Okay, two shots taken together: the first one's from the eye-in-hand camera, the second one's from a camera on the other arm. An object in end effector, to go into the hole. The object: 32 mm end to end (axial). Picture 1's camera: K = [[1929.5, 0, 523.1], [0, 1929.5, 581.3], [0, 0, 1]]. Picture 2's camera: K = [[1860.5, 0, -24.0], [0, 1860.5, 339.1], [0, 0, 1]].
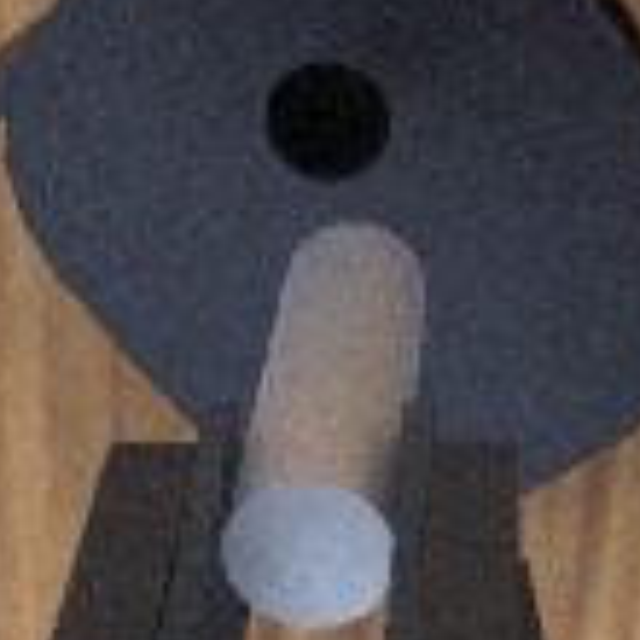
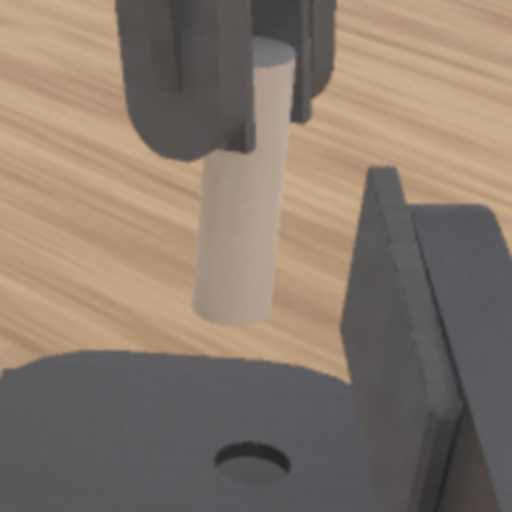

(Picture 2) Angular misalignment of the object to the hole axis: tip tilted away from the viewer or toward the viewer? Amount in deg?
Toward, 0.3 degrees
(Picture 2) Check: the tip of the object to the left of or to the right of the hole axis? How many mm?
Left, 4.2 mm
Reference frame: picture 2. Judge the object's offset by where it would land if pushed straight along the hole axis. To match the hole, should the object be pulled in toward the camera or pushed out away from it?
Pushed out
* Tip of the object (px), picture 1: (356,287)
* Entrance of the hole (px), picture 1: (327,122)
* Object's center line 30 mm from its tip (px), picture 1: (313,532)
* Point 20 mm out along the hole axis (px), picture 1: (302,232)
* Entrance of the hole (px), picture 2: (252,463)
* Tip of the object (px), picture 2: (231,307)
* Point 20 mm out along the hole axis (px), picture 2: (265,325)
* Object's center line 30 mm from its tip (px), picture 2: (251,71)
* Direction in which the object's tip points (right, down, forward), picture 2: [-0.01, 0.86, 0.51]
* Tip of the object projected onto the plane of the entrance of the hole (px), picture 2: (218,467)
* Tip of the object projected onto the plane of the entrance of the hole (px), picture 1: (377,155)
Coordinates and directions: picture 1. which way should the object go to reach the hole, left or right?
left
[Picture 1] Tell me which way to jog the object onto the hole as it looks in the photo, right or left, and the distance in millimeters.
Left, 4.2 millimeters
